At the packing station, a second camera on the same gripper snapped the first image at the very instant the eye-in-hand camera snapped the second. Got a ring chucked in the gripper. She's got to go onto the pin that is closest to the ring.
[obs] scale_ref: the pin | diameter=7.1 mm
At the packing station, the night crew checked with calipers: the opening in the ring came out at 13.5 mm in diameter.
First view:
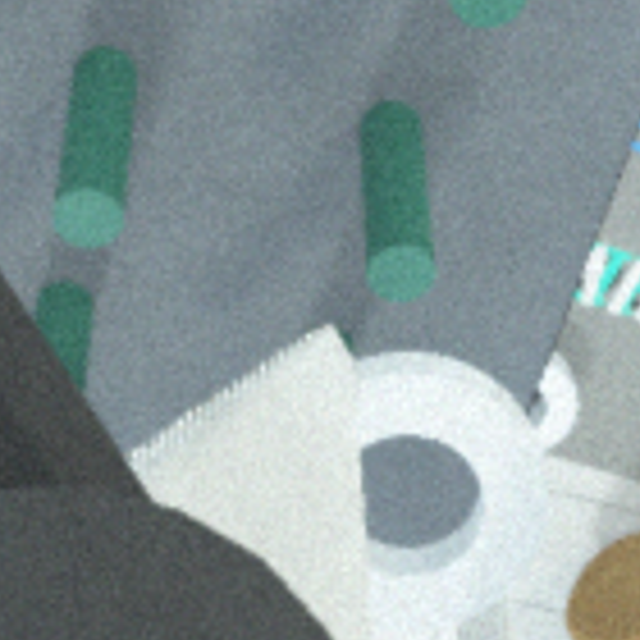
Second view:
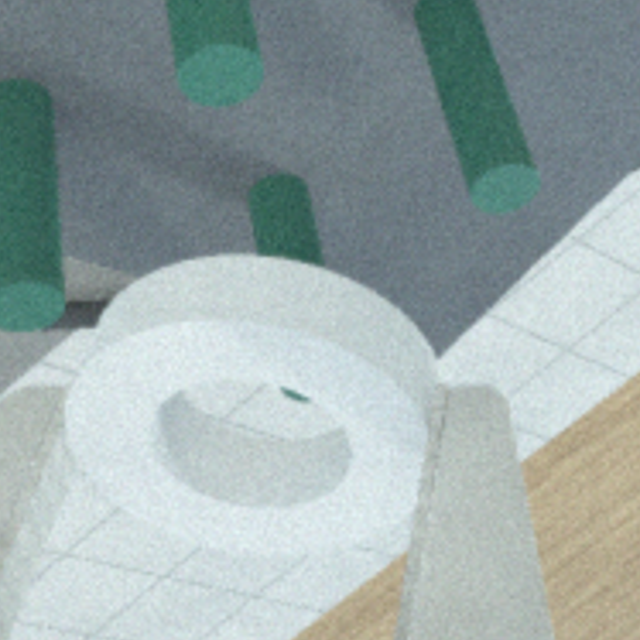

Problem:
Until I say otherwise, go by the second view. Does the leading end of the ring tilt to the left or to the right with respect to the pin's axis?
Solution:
Right
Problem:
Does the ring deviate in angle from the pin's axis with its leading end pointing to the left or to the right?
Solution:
Right
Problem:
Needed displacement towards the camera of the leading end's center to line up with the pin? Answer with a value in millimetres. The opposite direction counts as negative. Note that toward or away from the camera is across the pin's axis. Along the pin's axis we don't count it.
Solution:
+1
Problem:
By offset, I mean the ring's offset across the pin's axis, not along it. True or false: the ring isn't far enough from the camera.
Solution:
False
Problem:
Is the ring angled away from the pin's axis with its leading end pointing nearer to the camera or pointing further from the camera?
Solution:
Further
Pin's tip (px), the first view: (401, 274)
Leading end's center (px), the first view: (407, 479)
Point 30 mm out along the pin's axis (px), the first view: (416, 469)
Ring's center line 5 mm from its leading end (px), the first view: (407, 501)
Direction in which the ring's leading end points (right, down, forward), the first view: [0.04, -0.38, 0.92]
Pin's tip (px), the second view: (221, 76)
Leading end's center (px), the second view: (270, 377)
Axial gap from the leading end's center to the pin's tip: 31 mm
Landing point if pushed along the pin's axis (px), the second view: (219, 84)
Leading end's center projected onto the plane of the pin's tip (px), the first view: (392, 275)
